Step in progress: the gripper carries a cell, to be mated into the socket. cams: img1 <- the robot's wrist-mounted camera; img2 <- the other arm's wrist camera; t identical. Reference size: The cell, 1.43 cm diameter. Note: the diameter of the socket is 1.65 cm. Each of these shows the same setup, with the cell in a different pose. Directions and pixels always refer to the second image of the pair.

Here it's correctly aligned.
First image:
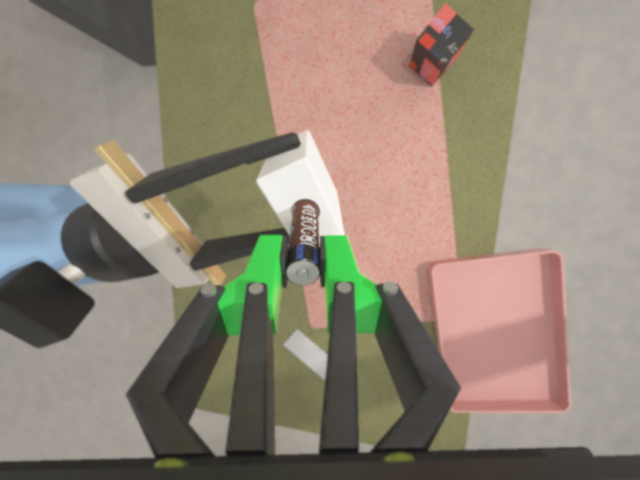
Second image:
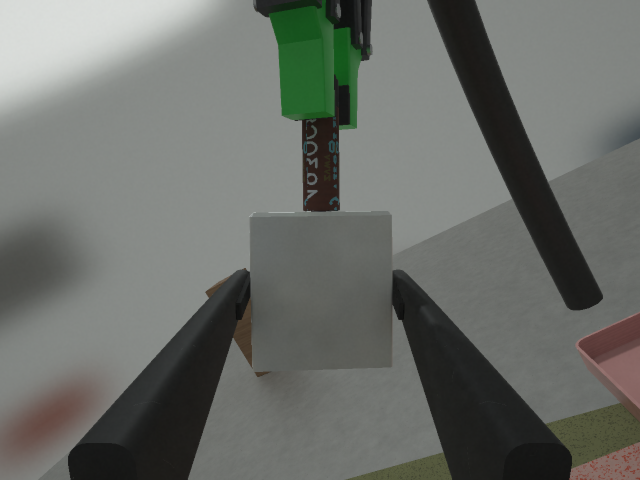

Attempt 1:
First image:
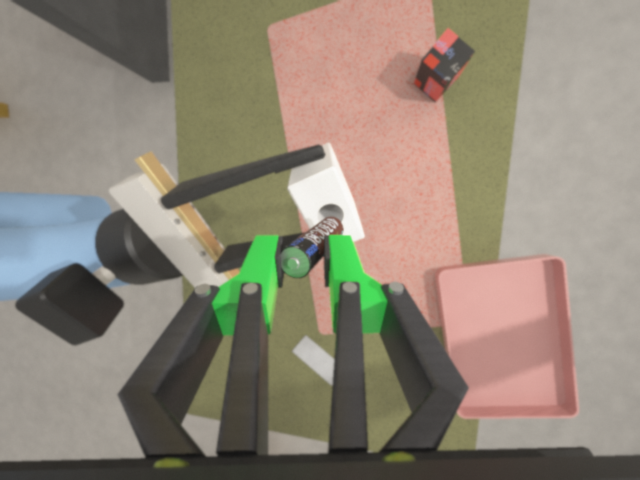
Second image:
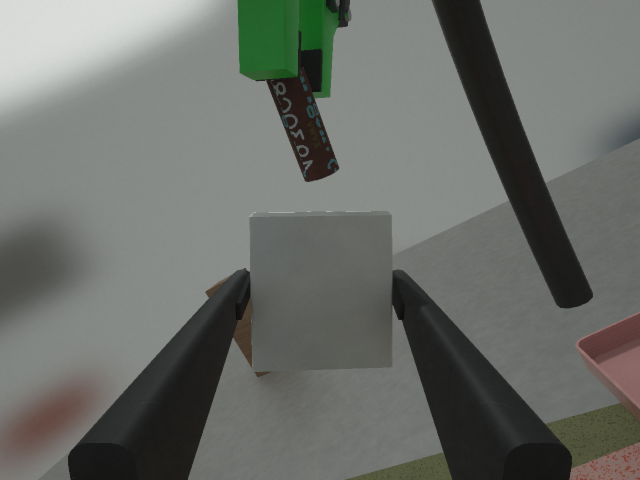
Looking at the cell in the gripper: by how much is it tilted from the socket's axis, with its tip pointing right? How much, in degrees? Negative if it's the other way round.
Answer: 19.5
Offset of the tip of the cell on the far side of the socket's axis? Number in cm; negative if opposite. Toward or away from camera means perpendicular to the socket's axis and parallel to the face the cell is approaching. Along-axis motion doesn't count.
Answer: -0.03
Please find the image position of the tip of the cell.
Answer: [322, 175]
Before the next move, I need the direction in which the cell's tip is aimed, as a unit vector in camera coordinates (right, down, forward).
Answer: [0.35, 0.88, 0.32]

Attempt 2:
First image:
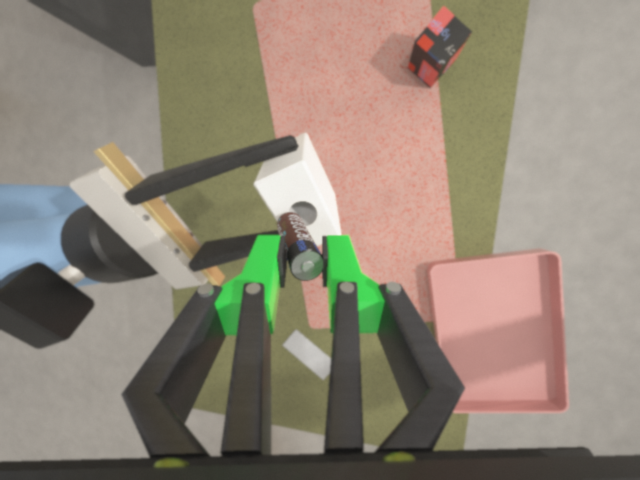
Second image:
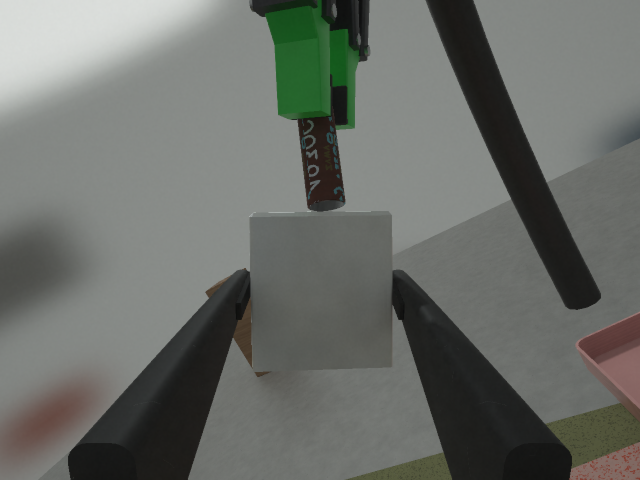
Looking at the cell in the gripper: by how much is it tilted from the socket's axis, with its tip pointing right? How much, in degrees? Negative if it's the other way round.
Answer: 6.1
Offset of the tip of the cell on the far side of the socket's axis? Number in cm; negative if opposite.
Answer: -0.90
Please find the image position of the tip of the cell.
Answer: [326, 206]
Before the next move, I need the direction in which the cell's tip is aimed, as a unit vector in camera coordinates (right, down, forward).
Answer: [0.12, 0.97, -0.22]

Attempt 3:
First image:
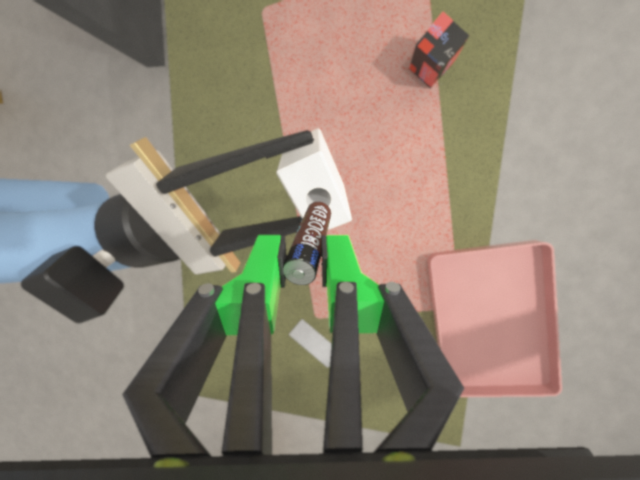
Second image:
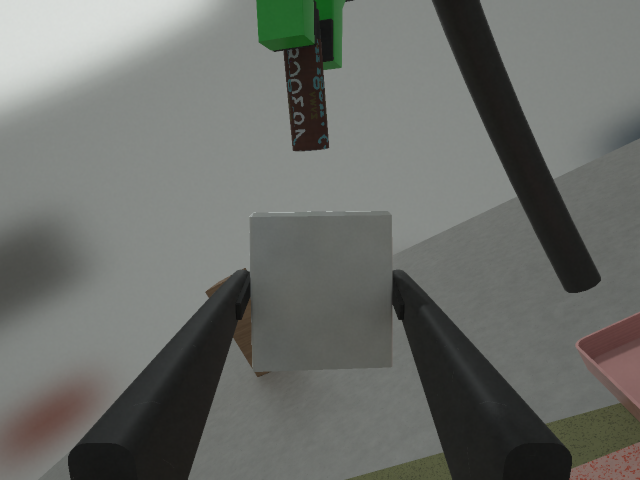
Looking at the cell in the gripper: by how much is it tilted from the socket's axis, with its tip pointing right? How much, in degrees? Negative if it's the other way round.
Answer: 4.1
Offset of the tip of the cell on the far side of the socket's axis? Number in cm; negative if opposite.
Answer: 0.12
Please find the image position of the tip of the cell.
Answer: [311, 149]
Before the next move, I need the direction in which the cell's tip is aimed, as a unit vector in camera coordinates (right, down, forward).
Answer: [0.08, 0.97, 0.23]

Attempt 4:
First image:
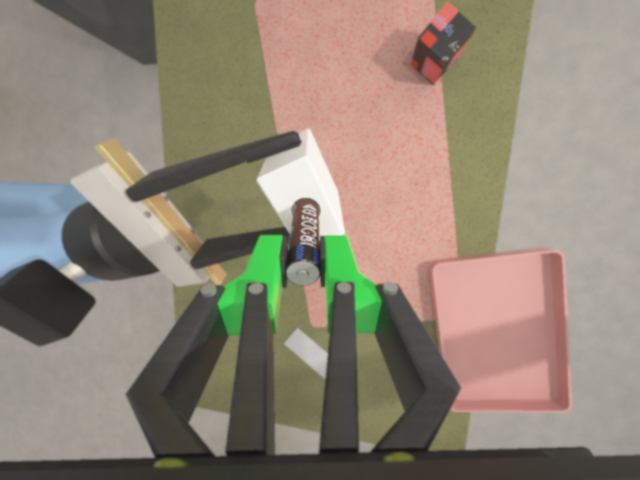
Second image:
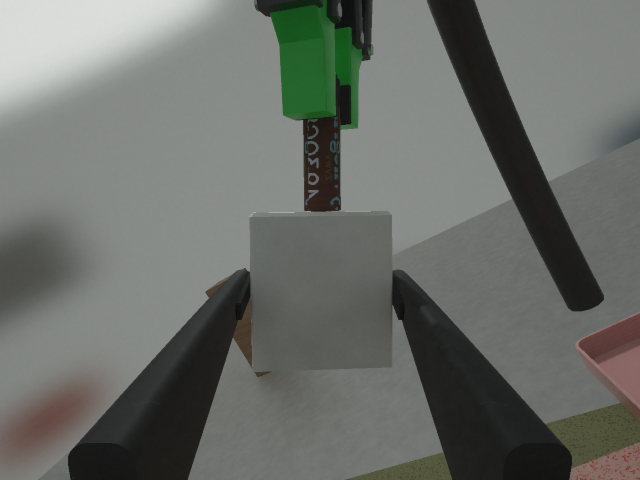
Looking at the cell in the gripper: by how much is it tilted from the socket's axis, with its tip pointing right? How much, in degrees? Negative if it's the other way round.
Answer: -0.2
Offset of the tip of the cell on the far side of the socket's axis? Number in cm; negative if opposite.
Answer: -0.01
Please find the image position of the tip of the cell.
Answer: [322, 211]
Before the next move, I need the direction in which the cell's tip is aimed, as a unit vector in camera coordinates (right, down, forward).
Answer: [0.01, 1.00, 0.07]
